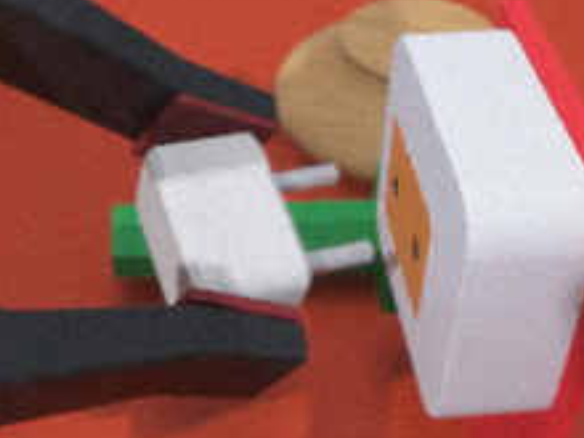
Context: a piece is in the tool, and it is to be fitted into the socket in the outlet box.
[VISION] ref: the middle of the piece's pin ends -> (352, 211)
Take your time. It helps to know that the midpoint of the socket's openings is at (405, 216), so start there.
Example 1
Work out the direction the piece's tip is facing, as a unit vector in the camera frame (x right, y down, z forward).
[0.92, -0.16, 0.35]

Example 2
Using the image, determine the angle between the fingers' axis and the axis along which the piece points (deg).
24°

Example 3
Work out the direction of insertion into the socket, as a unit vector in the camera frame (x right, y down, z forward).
[1.00, -0.06, 0.07]

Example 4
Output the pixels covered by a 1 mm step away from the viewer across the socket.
1.1

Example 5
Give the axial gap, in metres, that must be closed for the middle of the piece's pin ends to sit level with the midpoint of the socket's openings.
0.011 m

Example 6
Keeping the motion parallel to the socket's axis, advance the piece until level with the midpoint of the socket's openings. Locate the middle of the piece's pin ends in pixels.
(404, 208)

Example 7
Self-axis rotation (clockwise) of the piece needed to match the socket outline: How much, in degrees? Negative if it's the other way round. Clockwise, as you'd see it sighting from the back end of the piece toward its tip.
-17

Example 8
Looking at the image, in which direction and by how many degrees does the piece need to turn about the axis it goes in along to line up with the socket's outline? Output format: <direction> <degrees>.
counterclockwise 17

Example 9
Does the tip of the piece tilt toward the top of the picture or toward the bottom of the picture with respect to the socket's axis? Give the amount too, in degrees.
up, 7°

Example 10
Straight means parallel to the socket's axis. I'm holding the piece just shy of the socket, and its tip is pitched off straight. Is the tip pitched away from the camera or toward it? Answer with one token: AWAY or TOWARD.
AWAY

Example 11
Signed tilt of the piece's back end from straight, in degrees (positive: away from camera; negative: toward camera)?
-16°

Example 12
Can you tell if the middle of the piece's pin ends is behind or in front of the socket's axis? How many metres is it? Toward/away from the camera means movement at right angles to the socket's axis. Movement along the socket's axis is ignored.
Unclear from this view: probably between 0.002 m in front and 0.009 m behind. I'd look again from closer, or from another side.

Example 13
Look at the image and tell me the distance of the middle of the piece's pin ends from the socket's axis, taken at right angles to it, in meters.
0.002 m
